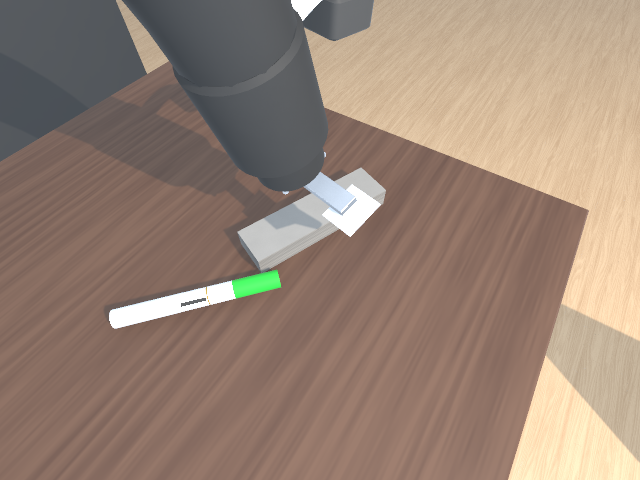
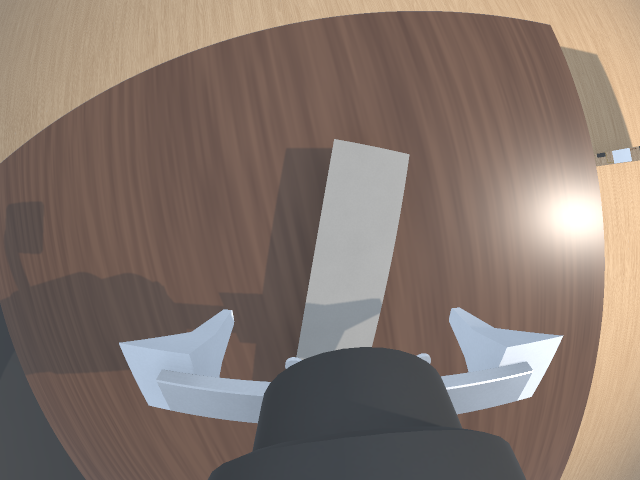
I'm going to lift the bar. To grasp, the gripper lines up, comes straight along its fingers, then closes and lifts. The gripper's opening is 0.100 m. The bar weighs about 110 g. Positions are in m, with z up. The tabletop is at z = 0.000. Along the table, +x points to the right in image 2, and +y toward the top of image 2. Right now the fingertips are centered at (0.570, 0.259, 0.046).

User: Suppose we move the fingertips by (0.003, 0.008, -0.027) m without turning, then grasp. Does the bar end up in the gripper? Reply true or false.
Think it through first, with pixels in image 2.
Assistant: Open fingertips: (252, 284) and (436, 283)
Their height above the table: 0.018 m
Way in: clear.
The fingers overlap it by 0.004 m from their tips.
Width at the pads: 0.041 m
Once gripped, the pads press on it about 10° from head-on.
Weight: about 110 g
Center of mass: (346, 282)
The pads can hold that.
Answer: true
